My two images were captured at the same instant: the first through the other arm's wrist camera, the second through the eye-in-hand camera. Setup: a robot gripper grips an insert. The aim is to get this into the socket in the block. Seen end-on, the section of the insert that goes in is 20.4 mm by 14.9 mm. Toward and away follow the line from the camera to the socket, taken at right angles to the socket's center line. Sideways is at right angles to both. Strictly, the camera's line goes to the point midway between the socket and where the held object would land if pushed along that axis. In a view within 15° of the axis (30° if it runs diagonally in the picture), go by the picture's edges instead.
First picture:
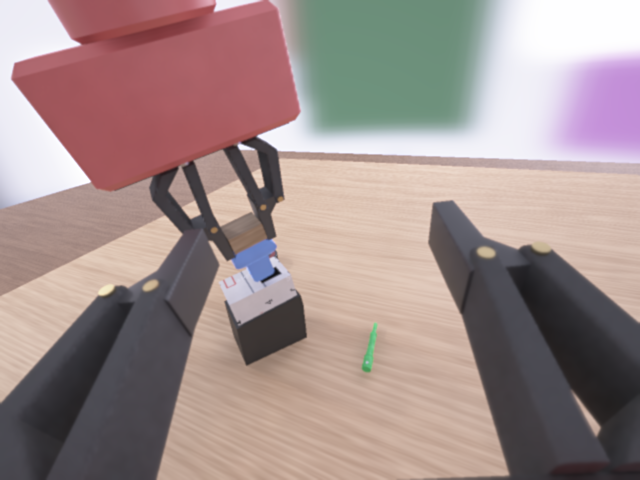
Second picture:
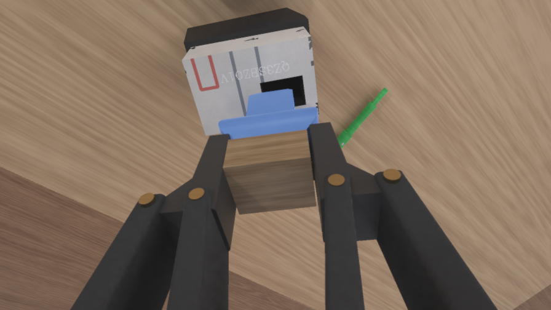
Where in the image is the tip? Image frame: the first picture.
(262, 274)
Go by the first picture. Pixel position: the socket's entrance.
(269, 274)
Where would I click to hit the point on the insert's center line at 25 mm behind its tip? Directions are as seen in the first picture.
(254, 255)
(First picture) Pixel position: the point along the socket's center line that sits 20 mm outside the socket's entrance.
(263, 257)
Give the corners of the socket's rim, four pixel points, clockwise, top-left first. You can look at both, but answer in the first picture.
(256, 275), (275, 266), (282, 273), (261, 283)
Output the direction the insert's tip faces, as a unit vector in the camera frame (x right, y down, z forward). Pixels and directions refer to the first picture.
[0.18, 0.74, 0.64]
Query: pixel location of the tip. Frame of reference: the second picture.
(273, 102)
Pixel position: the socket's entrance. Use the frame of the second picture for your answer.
(283, 94)
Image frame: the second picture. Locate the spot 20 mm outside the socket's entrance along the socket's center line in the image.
(287, 110)
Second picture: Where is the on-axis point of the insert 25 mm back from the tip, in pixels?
(272, 131)
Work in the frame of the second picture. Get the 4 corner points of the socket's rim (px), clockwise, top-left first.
(259, 83), (302, 75), (306, 104), (265, 111)
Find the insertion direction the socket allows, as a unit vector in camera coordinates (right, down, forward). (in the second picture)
[-0.06, -0.52, 0.85]
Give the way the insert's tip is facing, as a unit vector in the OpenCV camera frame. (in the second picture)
[0.00, -0.63, 0.78]
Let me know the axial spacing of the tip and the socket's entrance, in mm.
5
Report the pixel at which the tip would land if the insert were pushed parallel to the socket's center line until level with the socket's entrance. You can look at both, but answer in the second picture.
(272, 98)
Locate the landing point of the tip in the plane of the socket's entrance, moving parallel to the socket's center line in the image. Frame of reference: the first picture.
(264, 278)
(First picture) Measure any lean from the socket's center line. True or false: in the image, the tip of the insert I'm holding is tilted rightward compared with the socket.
True
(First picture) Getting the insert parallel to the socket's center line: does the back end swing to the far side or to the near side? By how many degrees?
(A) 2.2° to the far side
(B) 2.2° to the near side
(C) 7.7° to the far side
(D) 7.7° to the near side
C
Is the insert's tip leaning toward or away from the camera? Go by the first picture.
It's leaning away from the camera.
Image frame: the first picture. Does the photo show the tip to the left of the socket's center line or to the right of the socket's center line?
left
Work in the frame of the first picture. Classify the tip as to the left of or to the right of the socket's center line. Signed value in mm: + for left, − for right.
5
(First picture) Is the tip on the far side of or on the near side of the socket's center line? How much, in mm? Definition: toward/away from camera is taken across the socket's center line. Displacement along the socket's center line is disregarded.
2 mm to the near side
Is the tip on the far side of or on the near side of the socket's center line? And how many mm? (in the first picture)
2 mm to the near side
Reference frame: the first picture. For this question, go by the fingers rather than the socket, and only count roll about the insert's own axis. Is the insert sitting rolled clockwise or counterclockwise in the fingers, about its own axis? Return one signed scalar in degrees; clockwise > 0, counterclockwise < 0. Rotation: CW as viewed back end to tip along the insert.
-1.4
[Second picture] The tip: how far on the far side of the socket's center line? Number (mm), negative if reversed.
1
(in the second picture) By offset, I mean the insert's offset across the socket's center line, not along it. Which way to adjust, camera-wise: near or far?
Near.
